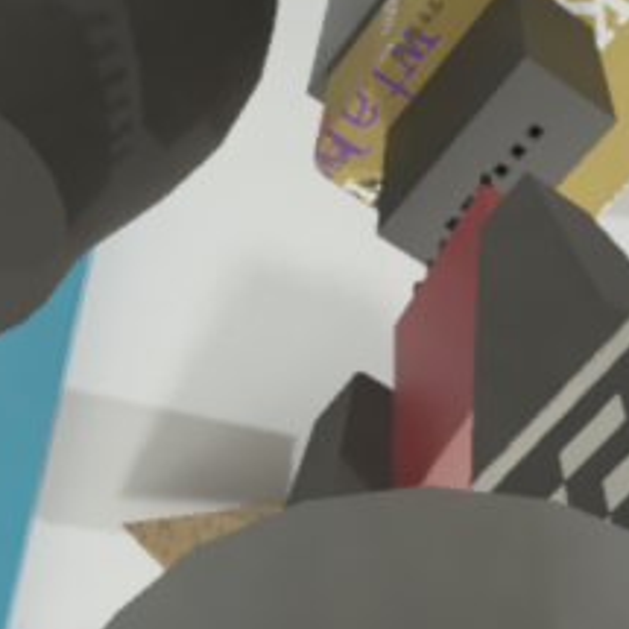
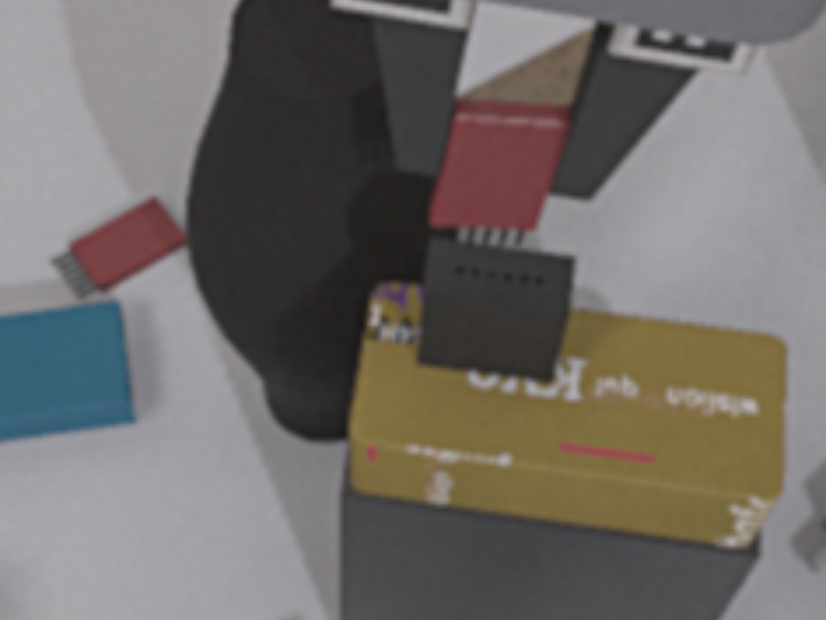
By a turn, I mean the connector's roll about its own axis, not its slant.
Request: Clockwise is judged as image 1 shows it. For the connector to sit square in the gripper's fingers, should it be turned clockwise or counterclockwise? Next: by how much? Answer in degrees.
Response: Clockwise, 8°

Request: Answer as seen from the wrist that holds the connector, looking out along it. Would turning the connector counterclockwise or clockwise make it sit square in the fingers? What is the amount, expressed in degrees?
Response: Clockwise, 8°

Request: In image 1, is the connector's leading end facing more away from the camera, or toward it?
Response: Away

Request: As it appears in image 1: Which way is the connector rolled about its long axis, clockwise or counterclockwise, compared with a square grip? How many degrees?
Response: Counterclockwise, 8°

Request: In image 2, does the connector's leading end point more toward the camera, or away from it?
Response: Away
